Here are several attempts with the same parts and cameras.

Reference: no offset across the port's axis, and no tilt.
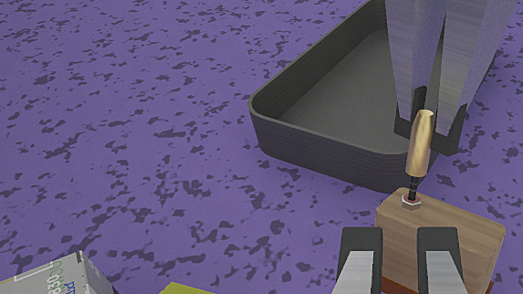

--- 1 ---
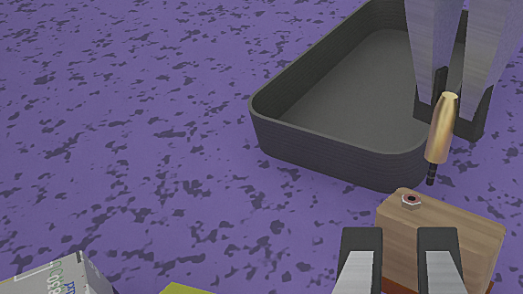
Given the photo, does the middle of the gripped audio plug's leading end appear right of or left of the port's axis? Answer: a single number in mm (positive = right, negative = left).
6.8

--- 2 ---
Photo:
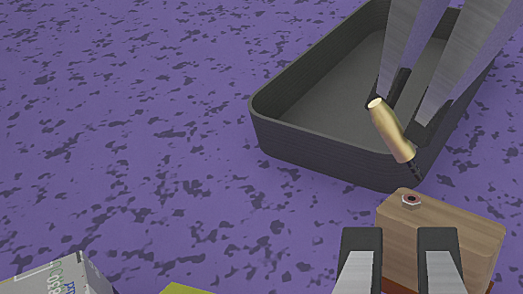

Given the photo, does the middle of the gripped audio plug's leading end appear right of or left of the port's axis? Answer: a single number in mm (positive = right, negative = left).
2.4

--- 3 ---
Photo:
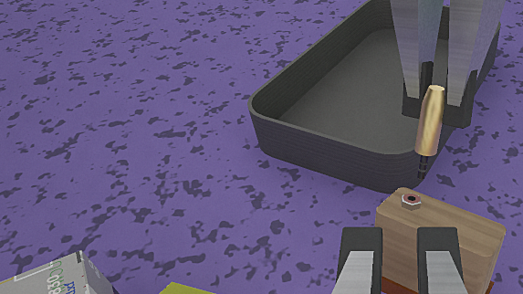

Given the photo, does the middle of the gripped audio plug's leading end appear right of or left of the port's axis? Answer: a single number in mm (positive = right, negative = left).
2.7

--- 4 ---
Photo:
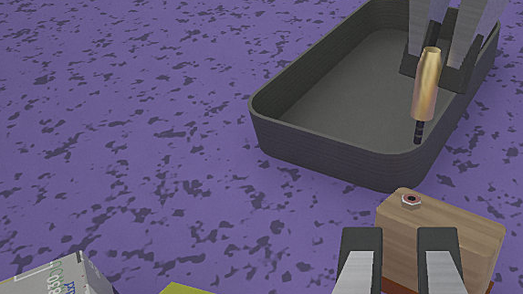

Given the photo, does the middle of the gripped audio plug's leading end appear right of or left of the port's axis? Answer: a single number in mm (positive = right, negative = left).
-1.6

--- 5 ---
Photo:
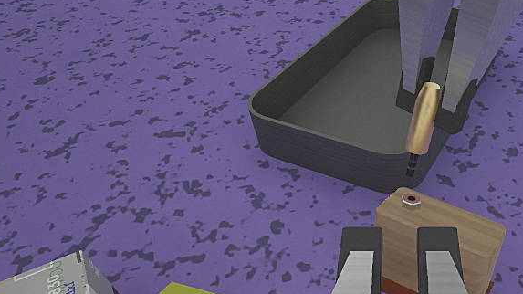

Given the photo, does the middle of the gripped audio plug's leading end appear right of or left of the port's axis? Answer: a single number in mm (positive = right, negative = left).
-2.6

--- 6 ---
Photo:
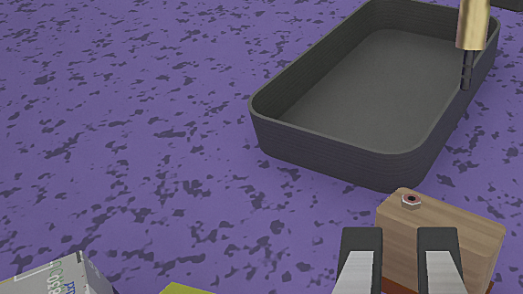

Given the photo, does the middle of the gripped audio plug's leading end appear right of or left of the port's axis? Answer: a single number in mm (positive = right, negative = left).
12.8

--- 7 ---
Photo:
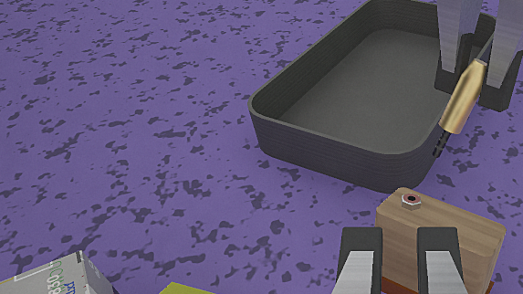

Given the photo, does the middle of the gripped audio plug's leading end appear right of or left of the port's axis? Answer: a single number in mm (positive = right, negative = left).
7.1
